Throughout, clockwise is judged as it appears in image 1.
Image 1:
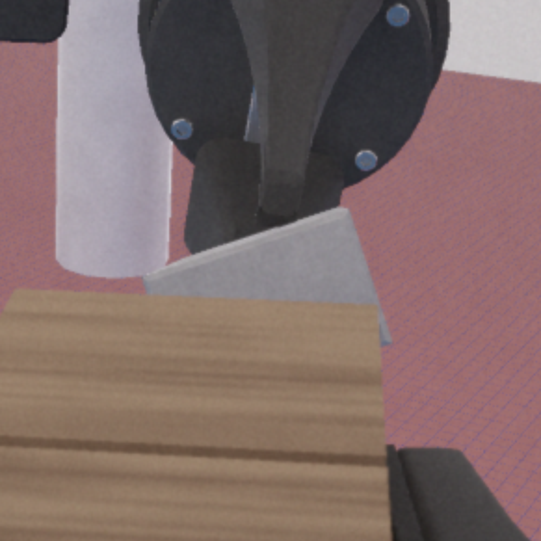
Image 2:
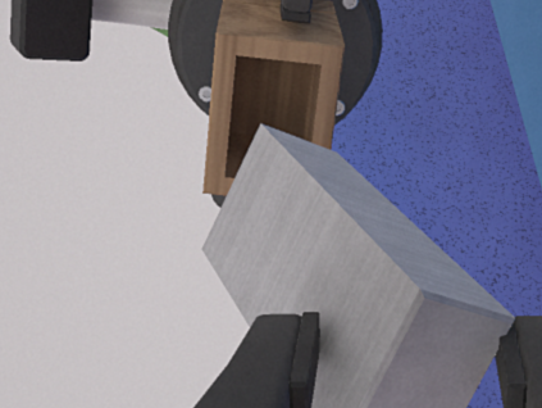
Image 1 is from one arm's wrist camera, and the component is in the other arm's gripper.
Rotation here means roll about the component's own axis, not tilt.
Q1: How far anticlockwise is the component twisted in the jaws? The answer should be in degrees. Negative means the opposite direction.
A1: 29.6
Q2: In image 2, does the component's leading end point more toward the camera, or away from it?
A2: Away
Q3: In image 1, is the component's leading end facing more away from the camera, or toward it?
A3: Toward
